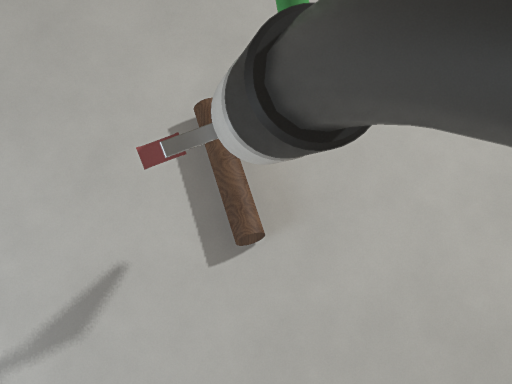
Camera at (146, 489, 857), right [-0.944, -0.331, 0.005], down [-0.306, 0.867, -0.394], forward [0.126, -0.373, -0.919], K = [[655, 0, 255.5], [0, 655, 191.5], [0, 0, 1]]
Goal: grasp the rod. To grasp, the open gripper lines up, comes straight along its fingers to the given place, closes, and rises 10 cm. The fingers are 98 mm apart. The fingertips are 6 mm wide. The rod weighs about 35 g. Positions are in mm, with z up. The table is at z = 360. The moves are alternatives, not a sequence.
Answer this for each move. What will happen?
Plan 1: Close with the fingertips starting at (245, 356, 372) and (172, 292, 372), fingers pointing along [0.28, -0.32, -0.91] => It's held firmly, and lifts cleanly.
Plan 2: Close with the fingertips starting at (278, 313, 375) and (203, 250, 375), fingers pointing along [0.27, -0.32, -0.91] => It's held firmly, and lifts cleanly.
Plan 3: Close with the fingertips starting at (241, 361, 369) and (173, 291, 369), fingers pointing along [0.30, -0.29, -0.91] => It's held firmly, and lifts cleanly.
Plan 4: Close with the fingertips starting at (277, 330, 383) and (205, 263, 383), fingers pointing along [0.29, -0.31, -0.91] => It slips out as the fingers close.
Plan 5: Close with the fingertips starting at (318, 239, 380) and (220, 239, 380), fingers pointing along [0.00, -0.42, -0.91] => It slips out of the fingers as they lift.
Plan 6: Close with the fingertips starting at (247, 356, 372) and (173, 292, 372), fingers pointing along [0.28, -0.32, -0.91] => It's held firmly, and lifts cleanly.
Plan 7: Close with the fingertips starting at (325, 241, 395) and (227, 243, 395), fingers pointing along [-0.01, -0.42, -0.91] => The fingers miss it, and close on air.
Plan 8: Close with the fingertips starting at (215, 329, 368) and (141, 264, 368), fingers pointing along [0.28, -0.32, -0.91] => A finger hits the rod on the way in.
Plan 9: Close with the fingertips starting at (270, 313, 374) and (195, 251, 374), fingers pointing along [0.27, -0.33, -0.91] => It's held firmly, and lifts cleanly.
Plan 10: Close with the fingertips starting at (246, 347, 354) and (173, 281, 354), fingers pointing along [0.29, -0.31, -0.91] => A finger hits the table on the way in.
